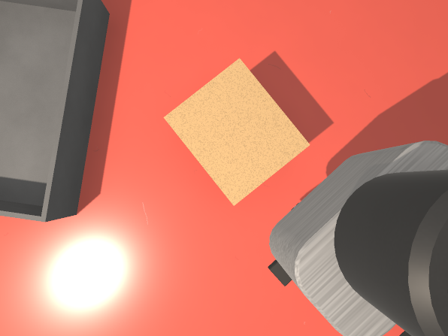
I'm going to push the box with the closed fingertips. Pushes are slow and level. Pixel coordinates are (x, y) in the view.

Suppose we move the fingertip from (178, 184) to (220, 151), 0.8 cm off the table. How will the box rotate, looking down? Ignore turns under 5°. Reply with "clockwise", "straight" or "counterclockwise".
straight
